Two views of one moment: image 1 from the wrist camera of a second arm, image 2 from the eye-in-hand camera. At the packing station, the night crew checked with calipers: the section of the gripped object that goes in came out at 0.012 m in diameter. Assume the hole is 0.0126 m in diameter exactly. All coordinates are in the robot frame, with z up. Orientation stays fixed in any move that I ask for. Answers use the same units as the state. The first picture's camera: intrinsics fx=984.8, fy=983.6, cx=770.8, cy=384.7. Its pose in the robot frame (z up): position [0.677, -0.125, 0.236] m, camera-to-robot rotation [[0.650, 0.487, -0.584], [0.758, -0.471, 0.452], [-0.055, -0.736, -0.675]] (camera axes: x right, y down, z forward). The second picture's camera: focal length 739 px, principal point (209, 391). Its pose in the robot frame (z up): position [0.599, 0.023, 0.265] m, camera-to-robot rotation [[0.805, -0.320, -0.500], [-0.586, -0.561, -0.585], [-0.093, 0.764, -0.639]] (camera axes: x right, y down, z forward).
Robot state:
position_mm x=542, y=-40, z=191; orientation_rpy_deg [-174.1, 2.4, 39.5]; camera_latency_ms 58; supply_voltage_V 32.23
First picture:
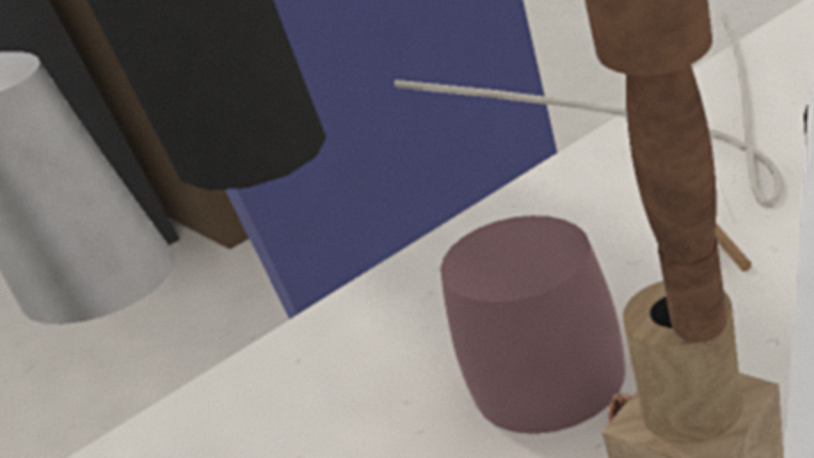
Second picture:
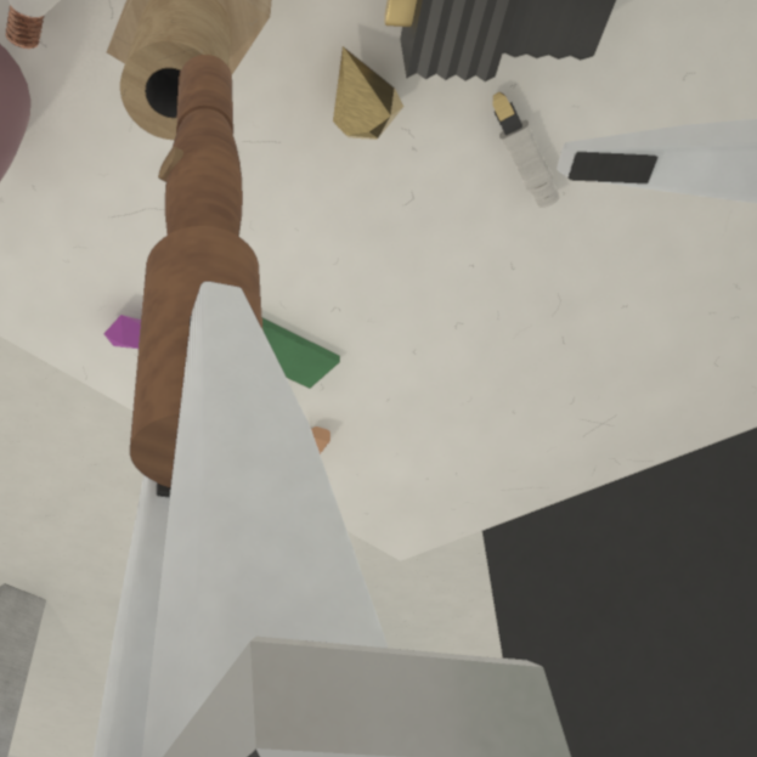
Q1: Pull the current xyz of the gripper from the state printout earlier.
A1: x=542, y=-40, z=191
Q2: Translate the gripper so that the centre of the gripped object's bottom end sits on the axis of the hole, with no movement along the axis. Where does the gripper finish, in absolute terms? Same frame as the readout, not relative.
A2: x=532, y=-39, z=191
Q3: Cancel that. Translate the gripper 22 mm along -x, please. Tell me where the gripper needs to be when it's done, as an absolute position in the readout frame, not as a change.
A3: x=520, y=-40, z=191
